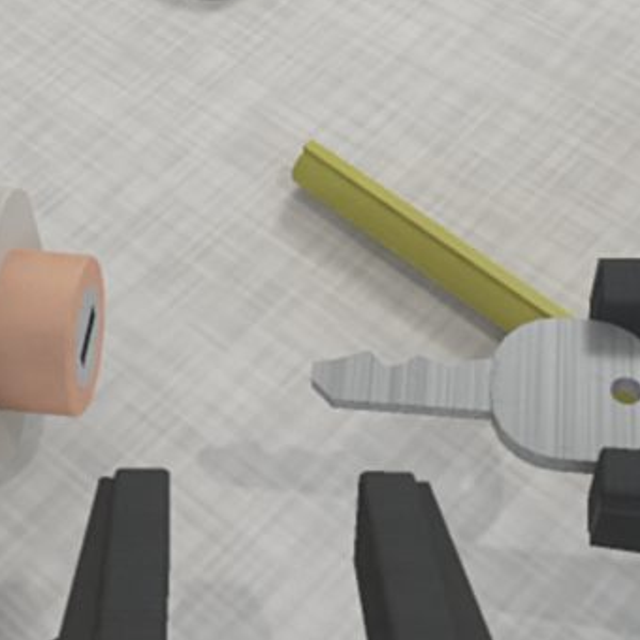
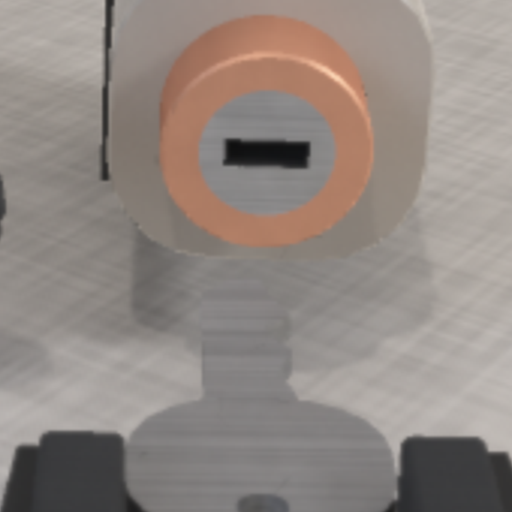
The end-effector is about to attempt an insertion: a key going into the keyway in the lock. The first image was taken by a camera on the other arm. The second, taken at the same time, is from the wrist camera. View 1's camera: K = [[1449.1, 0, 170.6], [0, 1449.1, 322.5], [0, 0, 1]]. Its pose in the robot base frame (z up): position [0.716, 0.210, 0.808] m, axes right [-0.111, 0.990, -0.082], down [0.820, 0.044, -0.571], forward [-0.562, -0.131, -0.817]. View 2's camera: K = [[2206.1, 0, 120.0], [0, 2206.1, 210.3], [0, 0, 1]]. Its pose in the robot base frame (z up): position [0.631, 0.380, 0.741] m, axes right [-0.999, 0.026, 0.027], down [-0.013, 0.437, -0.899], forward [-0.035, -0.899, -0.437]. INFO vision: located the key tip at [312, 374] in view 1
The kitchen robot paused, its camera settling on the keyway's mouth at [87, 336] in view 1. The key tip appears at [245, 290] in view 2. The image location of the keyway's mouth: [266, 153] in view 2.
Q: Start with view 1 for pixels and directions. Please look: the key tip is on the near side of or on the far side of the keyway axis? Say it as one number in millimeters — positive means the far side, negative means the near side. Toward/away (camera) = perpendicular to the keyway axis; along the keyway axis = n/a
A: -1.8
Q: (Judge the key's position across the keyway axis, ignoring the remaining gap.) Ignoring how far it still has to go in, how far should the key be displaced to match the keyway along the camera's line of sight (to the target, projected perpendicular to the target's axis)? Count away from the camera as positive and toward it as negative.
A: +1.8 mm
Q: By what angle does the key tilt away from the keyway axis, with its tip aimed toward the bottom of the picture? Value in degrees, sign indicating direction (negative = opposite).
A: 1
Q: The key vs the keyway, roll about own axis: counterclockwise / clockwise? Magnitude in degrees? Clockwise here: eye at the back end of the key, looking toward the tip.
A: Counterclockwise, 1 deg
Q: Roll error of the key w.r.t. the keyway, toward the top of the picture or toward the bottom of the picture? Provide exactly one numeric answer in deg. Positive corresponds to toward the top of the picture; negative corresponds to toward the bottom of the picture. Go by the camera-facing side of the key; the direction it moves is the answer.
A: -1
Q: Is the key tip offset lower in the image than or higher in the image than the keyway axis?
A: Lower
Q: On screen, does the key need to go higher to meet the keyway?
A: Yes
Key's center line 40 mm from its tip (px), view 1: [628, 398]
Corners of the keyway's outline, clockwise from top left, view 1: [92, 303], [95, 316], [82, 369], [79, 356]
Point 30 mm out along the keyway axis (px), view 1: [308, 355]
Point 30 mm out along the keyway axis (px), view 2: [279, 289]
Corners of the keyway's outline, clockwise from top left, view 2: [224, 138], [310, 141], [308, 168], [223, 165]
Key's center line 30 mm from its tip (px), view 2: [257, 461]
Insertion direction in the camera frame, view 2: [0.02, -0.44, 0.90]
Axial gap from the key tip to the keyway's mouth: 30.8 mm
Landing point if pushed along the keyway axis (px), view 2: [237, 151]
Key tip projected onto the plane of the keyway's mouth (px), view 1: [83, 354]
